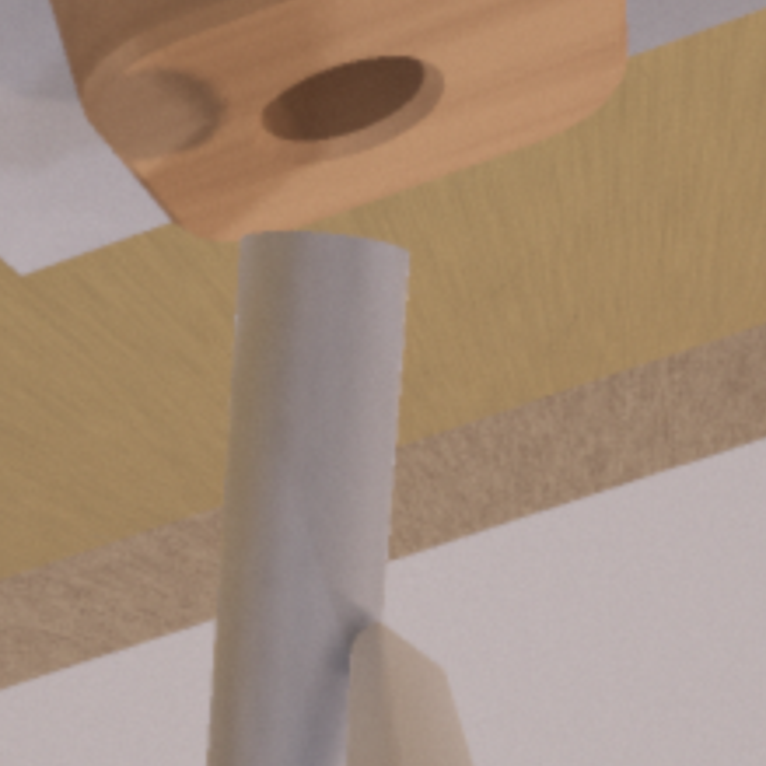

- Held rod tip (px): x=325, y=247
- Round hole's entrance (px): x=347, y=112
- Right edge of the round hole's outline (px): x=429, y=85
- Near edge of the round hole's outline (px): x=337, y=74
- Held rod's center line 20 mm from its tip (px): x=310, y=464
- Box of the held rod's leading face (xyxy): [240, 230, 409, 262]
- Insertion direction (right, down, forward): [-0.30, -0.95, 0.09]
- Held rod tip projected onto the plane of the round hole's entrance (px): x=282, y=109
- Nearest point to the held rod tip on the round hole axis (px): x=390, y=246
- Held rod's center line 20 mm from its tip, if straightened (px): x=388, y=449
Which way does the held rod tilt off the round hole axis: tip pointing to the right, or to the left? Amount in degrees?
22 deg right
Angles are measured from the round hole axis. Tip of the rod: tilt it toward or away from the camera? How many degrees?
Away, 11°
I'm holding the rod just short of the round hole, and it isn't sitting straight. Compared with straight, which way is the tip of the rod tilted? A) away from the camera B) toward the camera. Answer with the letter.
B
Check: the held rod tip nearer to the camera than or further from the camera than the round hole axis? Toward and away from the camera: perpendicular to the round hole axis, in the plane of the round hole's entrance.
Nearer
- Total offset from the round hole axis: 7.6 mm
